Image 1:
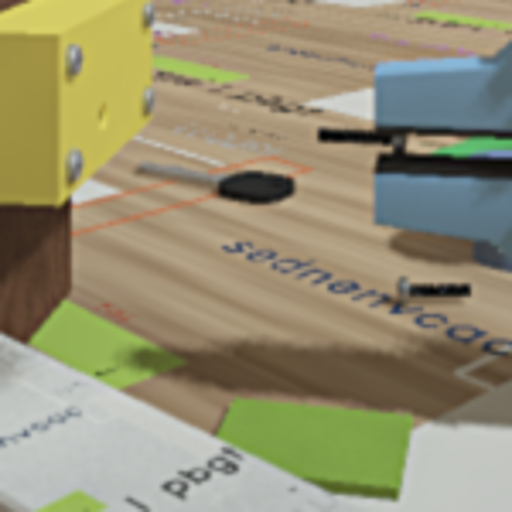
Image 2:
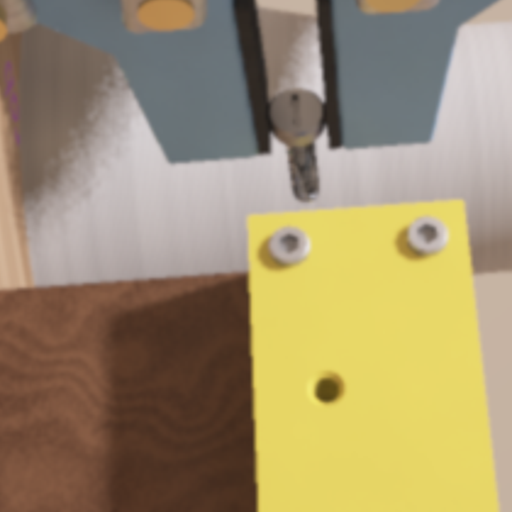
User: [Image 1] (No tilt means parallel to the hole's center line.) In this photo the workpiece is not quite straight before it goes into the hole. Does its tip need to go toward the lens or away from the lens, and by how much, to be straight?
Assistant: Toward the lens, 2°
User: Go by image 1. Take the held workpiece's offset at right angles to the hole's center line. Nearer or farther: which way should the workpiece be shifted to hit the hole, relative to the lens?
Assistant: Farther
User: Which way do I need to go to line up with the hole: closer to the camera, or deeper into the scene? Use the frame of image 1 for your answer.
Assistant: Deeper into the scene.
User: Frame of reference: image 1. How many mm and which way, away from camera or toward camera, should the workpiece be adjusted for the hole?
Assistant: 6.7 mm away from the camera.
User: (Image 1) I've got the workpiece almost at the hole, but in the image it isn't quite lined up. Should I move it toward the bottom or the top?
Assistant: top
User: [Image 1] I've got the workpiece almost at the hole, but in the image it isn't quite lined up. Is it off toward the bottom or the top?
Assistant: bottom
